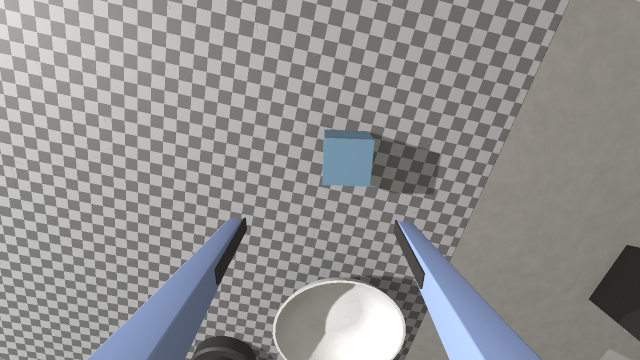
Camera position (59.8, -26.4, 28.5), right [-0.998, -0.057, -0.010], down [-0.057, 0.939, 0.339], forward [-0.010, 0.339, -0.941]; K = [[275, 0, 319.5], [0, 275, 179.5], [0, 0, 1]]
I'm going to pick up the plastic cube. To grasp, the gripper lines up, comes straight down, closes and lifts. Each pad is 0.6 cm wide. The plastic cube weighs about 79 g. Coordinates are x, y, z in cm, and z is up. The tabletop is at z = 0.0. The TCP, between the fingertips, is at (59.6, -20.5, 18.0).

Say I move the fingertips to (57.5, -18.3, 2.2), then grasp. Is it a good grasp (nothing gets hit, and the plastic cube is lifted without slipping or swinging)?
Yes
